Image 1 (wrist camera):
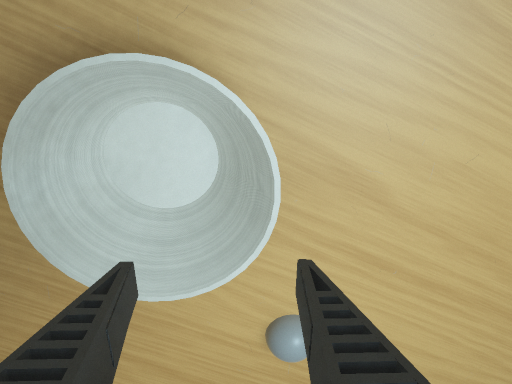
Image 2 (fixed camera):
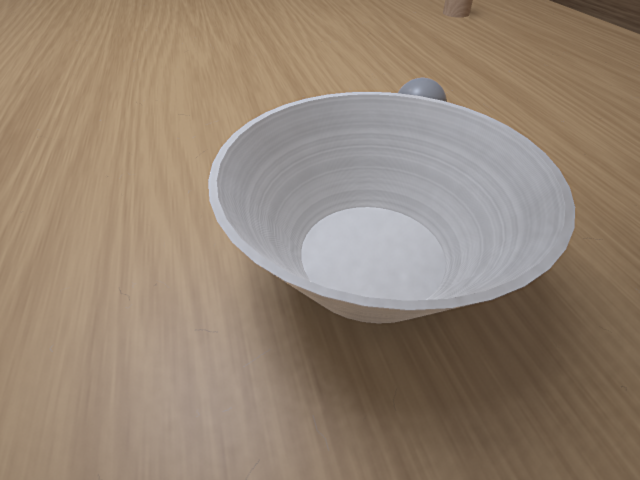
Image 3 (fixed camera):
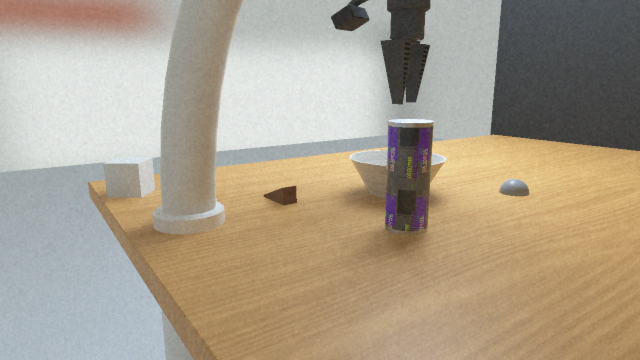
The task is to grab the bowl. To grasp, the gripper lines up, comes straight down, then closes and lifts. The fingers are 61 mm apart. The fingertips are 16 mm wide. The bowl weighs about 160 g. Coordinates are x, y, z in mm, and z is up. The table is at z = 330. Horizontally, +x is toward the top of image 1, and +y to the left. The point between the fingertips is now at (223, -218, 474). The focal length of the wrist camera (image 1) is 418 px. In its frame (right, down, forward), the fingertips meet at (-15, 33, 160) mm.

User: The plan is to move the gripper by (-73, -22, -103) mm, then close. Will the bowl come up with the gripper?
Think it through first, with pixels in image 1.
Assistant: Open fingertips: (216, 268) and (305, 267)
Their height above the table: 40 mm
Way in: a finger hits the bowl at (214, 288).
Answer: No
